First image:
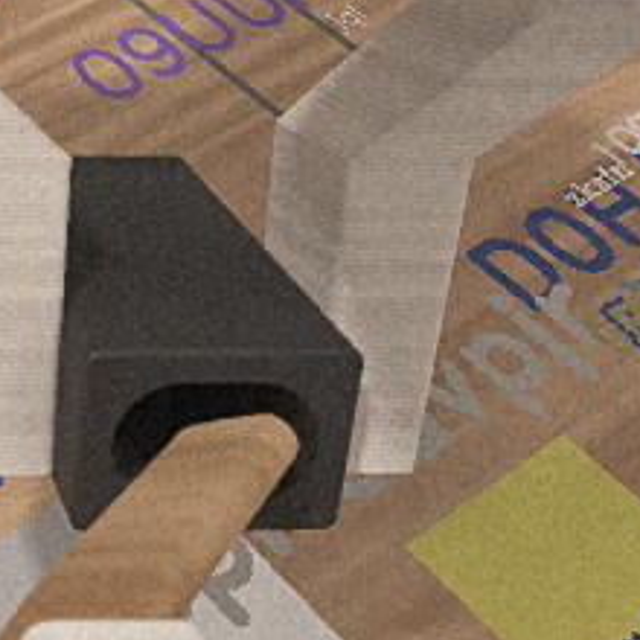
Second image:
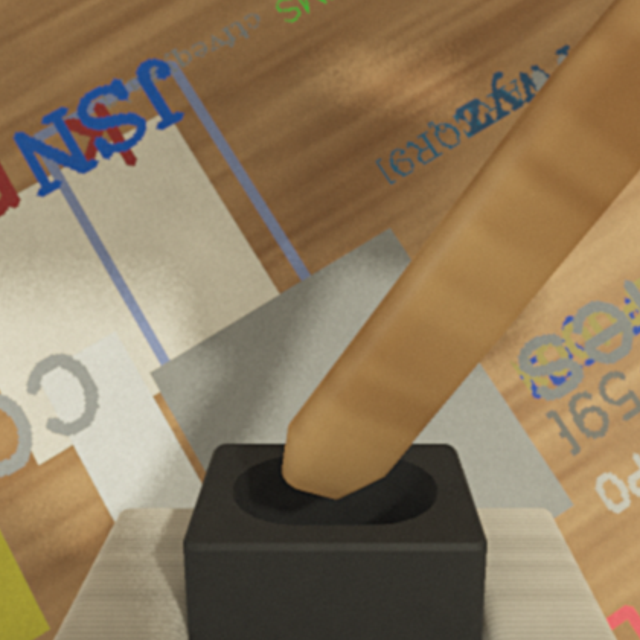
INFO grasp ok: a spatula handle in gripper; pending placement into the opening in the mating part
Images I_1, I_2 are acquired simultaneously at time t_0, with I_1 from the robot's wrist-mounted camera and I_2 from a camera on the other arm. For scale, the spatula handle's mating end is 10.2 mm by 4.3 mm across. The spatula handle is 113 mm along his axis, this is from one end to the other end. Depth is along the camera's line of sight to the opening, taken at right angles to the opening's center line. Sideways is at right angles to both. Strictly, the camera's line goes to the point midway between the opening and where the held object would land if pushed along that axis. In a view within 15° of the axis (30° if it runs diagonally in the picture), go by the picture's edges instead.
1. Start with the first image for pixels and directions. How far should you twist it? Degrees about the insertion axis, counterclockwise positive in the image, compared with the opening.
-22
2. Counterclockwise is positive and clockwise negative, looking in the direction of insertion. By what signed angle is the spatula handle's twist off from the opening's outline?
+22°
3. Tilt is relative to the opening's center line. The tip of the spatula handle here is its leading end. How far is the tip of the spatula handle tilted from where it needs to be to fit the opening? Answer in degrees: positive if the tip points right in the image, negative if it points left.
+23°
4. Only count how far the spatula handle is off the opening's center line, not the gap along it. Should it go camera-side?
No.
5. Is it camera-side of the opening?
Yes.
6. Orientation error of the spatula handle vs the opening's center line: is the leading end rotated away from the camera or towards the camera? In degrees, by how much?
away, 26 deg
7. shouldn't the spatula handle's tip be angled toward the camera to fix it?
yes
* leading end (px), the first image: (247, 431)
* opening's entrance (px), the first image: (215, 444)
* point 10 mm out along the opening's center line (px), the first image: (255, 508)
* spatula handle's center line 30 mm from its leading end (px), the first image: (131, 571)
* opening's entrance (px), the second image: (335, 487)
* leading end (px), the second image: (312, 482)
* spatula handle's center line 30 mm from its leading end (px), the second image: (542, 192)
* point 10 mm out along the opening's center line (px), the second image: (335, 379)
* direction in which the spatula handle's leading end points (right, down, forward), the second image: [-0.55, 0.77, 0.32]
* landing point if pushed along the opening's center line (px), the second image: (312, 500)
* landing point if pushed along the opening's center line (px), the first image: (240, 421)
